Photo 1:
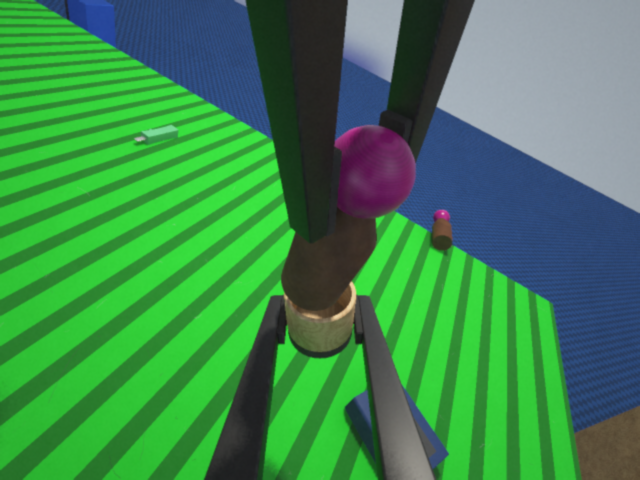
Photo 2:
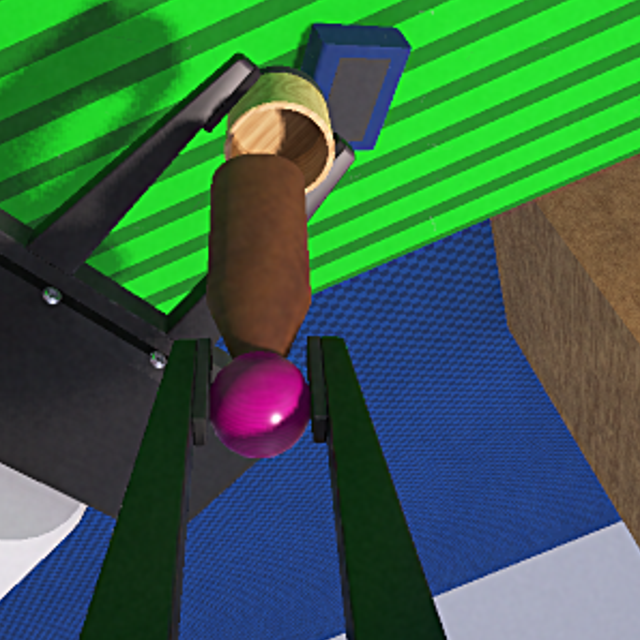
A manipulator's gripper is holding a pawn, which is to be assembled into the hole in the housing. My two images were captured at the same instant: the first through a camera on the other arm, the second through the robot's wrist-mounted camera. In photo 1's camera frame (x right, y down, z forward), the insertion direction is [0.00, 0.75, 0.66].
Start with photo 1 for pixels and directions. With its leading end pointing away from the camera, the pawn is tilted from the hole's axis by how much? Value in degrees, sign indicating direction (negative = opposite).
16
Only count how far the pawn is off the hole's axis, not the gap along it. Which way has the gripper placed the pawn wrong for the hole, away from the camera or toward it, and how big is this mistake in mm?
Toward the camera, 4 mm.
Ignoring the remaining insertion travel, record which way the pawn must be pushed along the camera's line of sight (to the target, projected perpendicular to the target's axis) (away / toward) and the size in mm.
Away, 4 mm
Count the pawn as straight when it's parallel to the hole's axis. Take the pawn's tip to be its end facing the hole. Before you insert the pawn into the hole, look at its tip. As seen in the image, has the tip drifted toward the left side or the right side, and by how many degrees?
The left side, 14 degrees
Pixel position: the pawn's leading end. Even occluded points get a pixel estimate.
(311, 281)
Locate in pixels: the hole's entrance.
(320, 291)
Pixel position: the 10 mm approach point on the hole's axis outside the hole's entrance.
(320, 272)
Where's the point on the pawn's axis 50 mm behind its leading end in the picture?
(365, 178)
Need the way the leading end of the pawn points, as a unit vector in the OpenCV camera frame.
[-0.24, 0.53, 0.81]
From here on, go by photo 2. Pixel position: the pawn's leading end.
(258, 182)
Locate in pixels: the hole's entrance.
(279, 153)
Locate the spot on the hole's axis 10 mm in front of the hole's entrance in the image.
(280, 174)
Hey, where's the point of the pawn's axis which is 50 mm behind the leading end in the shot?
(259, 395)
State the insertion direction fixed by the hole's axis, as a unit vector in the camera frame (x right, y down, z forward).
[-0.03, -0.53, 0.85]
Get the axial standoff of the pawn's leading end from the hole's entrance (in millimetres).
11 mm
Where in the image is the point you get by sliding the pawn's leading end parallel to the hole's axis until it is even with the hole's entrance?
(258, 159)
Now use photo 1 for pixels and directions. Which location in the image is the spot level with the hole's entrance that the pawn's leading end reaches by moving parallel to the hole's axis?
(312, 301)
